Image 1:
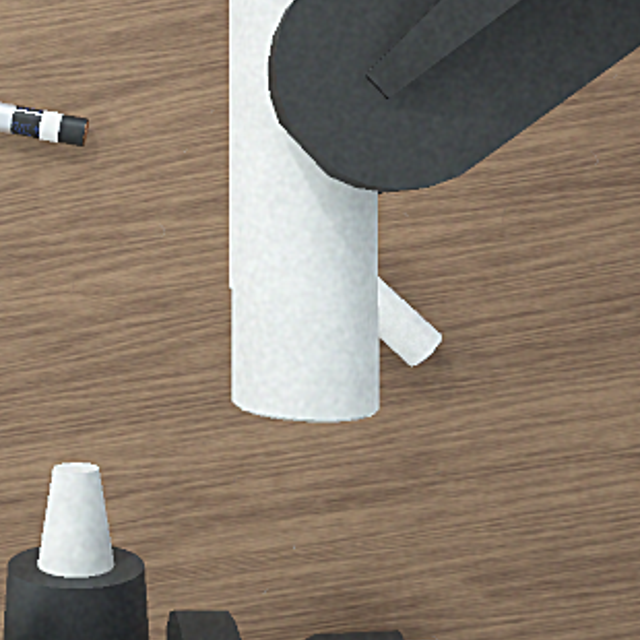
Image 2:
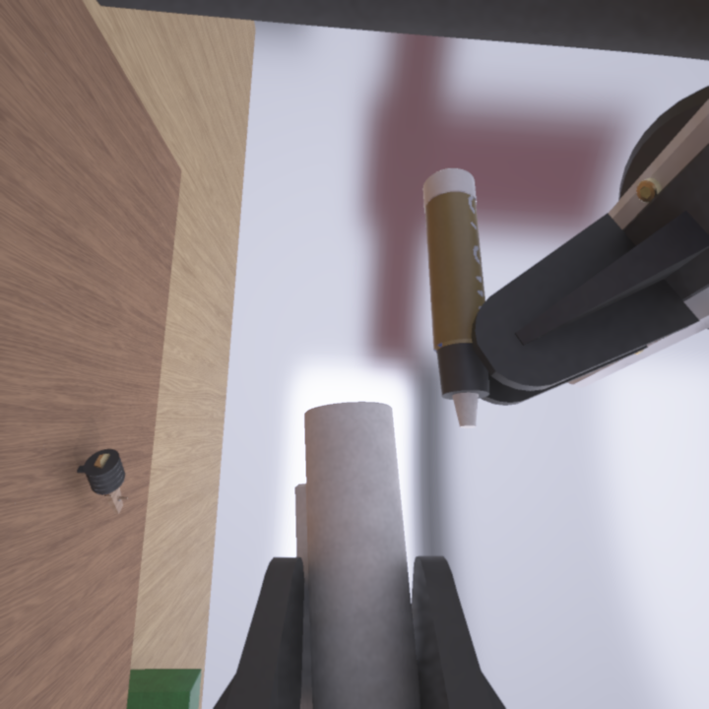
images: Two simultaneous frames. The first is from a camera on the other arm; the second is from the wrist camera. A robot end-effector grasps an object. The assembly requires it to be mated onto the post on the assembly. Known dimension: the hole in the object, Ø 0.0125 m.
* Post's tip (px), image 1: (76, 467)
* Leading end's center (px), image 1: (304, 405)
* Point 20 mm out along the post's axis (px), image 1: (76, 202)
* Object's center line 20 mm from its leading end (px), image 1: (303, 210)
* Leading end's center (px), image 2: (348, 410)
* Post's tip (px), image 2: (467, 427)
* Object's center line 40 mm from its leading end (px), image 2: (366, 701)
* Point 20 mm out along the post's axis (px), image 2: (475, 526)
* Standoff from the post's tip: 1 mm
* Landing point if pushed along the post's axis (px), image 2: (348, 406)
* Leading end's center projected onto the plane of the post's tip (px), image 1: (304, 411)

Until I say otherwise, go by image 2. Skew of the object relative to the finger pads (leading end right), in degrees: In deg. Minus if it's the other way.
-3.8

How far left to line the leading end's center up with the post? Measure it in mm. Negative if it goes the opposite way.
-22

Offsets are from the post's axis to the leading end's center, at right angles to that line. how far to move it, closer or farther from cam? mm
farther, 27 mm

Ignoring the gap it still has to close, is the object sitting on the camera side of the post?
Yes

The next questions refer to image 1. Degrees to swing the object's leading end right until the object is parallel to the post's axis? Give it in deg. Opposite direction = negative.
+0.8

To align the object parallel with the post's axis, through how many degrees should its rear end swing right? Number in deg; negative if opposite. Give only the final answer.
-0.8
